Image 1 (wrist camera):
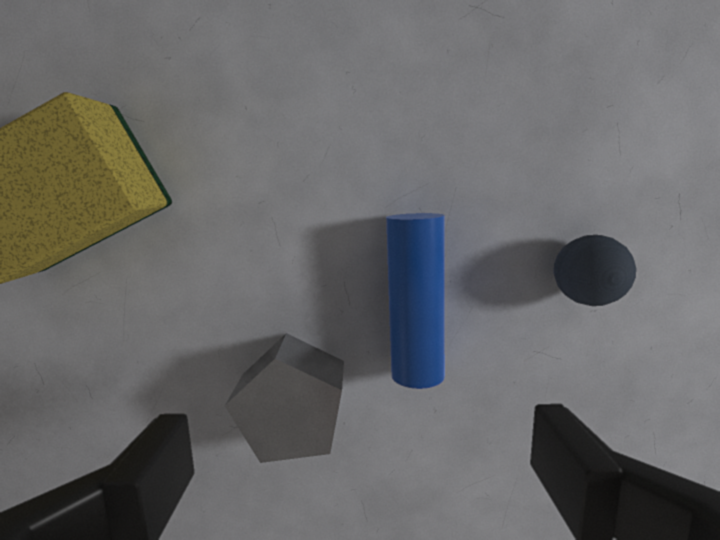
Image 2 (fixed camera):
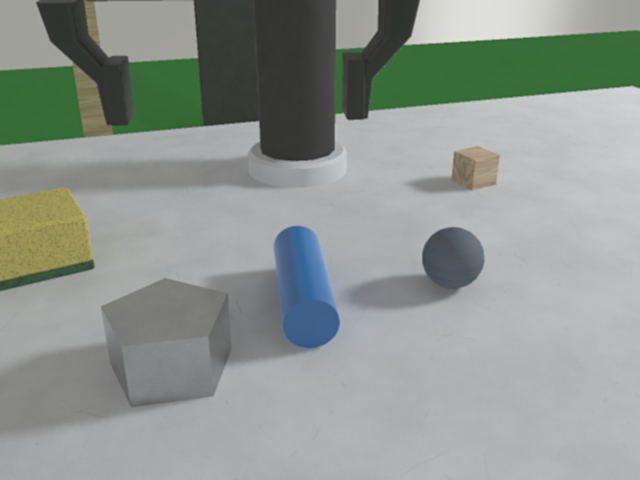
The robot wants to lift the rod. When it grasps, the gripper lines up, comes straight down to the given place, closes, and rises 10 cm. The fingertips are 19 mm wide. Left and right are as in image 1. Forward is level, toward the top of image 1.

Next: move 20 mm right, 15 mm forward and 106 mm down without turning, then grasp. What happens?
It's held firmly, and lifts cleanly.

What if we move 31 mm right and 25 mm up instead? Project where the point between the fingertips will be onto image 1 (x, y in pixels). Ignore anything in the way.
(485, 499)

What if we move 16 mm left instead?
(312, 440)

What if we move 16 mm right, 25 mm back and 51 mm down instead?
(396, 417)

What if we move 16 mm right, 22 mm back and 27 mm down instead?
(402, 444)
